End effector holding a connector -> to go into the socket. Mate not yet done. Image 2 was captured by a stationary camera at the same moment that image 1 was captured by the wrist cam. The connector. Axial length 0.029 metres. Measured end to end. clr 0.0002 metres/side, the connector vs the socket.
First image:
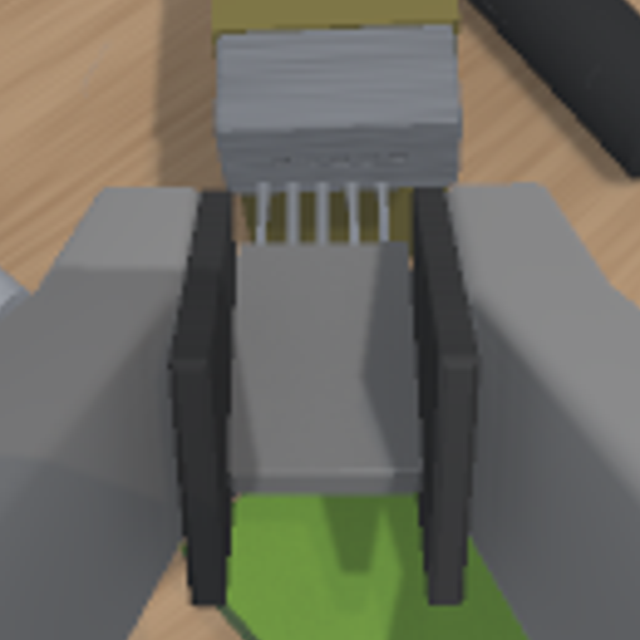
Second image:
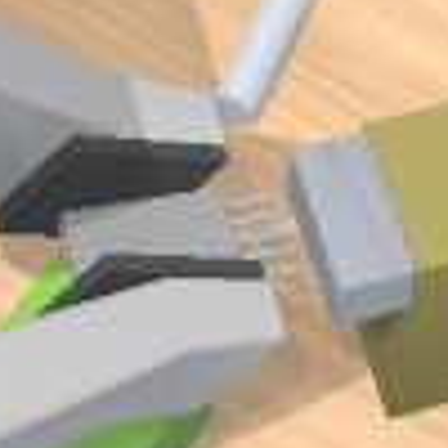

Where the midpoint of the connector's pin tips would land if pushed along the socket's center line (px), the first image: (322, 161)
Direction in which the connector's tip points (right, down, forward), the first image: [-0.02, -0.69, 0.73]
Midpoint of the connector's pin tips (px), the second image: (288, 232)
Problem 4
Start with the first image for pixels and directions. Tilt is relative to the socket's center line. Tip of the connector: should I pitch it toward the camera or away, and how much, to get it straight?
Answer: Toward, 10.9°
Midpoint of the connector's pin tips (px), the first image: (322, 185)
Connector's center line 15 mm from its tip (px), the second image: (179, 250)
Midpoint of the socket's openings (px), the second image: (310, 238)
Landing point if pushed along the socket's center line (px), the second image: (307, 228)
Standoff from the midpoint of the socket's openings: 2.5 mm
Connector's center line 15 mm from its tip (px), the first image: (323, 326)
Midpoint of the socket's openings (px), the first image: (340, 160)
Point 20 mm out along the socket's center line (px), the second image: (161, 277)
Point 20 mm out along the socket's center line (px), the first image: (347, 371)
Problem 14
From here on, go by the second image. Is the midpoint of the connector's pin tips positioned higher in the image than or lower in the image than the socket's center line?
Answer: Higher
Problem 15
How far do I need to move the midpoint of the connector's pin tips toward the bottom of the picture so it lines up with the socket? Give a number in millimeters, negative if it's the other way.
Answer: 1.4
